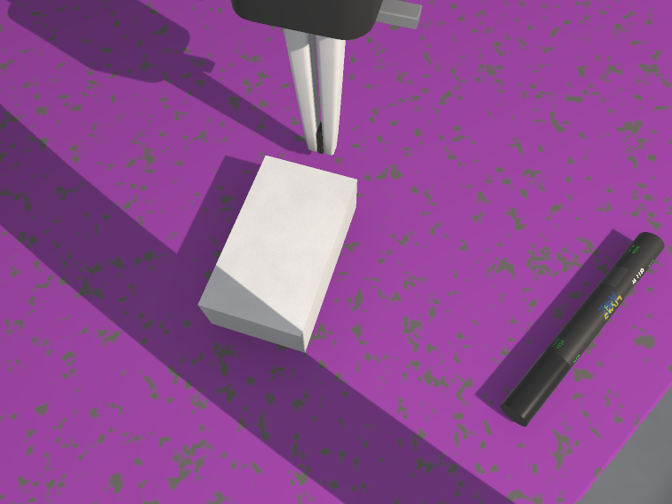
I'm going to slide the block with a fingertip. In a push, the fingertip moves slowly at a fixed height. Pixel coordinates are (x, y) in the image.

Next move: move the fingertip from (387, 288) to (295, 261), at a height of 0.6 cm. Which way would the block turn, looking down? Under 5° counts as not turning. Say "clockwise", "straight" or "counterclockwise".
straight
